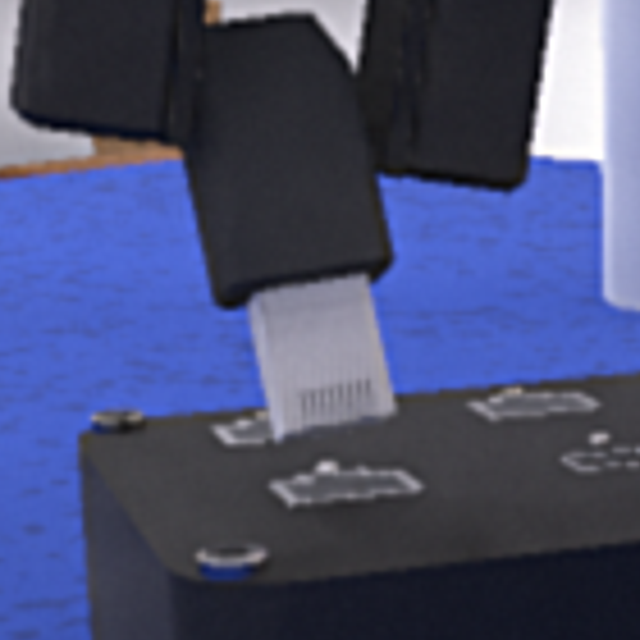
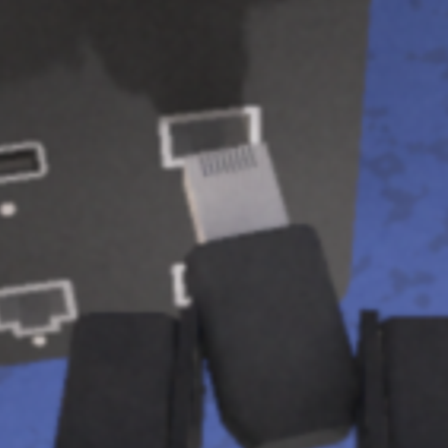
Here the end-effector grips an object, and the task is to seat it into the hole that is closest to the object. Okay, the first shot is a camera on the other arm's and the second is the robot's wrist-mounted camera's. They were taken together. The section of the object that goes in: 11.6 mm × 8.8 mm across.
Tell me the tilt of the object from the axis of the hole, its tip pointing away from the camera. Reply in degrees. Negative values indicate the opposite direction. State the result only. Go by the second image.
-20.9
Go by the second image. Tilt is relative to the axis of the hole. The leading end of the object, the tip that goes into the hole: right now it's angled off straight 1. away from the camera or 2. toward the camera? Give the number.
2
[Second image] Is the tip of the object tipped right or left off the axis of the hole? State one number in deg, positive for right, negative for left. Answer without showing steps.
-2.2
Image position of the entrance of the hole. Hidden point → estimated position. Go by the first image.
(346,487)
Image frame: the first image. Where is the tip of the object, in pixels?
(335,428)
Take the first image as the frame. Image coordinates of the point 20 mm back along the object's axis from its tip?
(295,241)
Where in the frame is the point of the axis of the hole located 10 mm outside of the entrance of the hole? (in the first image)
(342,393)
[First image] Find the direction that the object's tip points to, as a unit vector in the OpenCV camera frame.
[0.22, 0.97, -0.10]
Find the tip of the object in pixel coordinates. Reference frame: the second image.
(223,160)
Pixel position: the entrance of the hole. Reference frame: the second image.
(210,137)
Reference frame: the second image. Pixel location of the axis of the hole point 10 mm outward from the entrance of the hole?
(219,179)
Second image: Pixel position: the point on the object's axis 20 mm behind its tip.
(257,284)
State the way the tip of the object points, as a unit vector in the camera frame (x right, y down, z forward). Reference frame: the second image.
[-0.26, -0.92, 0.30]
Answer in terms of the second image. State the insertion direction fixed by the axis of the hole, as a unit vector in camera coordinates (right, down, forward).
[-0.19, -0.76, 0.62]
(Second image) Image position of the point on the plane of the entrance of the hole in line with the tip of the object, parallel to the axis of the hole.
(216,133)
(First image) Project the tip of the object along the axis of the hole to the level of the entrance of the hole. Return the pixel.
(338,489)
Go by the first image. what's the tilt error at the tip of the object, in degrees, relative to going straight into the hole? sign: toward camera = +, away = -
+18.7°
